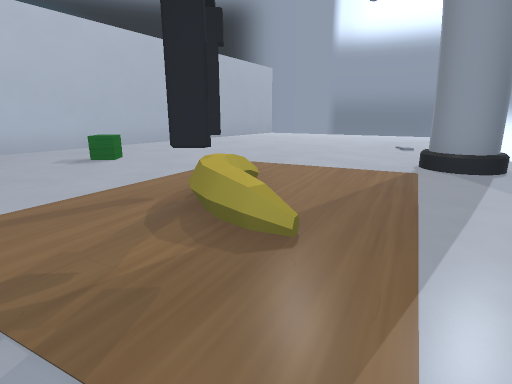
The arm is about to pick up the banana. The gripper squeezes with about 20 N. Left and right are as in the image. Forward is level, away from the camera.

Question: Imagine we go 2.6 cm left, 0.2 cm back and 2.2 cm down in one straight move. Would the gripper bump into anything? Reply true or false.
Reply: false
